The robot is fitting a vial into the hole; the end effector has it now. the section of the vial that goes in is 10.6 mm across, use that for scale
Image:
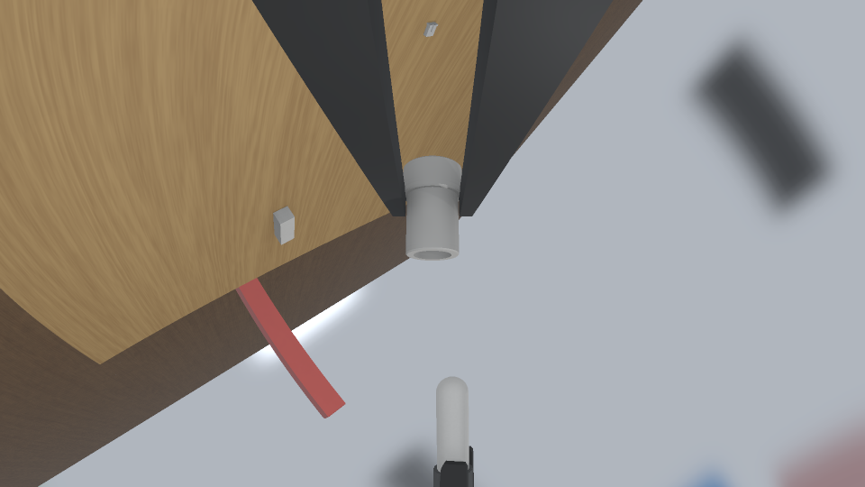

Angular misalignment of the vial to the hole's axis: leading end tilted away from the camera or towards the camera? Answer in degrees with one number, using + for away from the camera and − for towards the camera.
-2.4

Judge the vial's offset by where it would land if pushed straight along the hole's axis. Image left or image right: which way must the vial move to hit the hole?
Image left

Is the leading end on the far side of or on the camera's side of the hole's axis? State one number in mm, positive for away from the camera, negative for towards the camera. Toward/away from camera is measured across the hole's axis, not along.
9.7

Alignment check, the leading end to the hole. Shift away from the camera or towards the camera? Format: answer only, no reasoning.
towards

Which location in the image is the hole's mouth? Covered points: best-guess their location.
[432, 255]

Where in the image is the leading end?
[452, 376]

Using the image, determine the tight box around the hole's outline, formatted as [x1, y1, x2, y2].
[413, 250, 451, 259]

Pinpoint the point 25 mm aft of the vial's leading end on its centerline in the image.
[452, 447]

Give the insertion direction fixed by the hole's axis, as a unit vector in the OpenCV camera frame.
[0.00, -0.97, 0.26]

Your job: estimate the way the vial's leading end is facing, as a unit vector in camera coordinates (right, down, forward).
[-0.02, -0.98, 0.22]

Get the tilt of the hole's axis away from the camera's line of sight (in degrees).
76.9 deg

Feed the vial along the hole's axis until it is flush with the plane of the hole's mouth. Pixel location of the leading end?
[451, 261]

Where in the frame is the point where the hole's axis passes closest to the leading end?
[432, 381]
